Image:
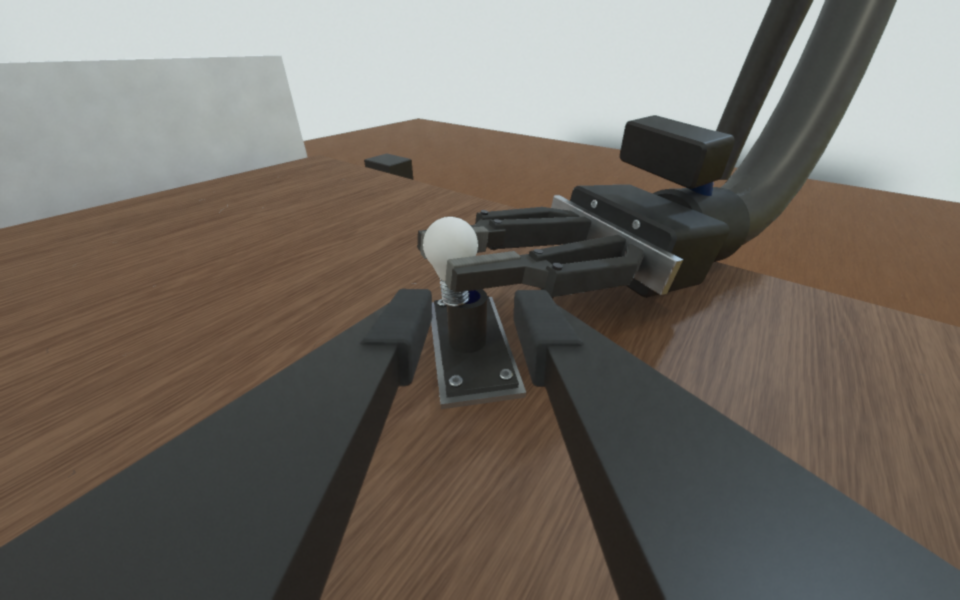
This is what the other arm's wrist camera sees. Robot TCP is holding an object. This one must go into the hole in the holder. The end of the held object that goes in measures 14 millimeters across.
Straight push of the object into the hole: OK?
Not yet. Tilt the object's rear end 3 degrees right and 6 degrees closer to the camera, pivoting on its bottom. Shift the object 6 mm right and 4 mm farther from the camera. Then guide it straight in.
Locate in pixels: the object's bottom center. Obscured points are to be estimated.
[455, 299]
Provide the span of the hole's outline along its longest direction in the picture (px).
27 px
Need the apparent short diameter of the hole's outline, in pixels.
16 px
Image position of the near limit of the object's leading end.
[455, 306]
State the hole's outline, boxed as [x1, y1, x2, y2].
[453, 288, 480, 304]
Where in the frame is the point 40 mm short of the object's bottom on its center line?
[448, 224]
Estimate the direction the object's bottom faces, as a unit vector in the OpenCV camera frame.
[0.04, 0.87, 0.49]
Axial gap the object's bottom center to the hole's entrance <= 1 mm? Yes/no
yes
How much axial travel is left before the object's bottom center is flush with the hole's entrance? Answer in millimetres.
1 mm
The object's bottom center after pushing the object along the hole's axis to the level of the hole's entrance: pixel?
[455, 301]
